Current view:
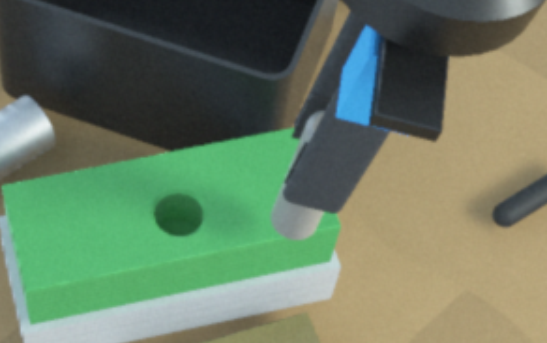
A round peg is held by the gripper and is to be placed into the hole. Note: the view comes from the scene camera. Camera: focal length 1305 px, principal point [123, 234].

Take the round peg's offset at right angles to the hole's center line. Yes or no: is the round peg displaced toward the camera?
Yes
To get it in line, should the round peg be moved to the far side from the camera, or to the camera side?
To the far side from the camera, 3.3 mm.
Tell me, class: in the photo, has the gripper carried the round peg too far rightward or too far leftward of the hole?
It has carried it too far rightward.
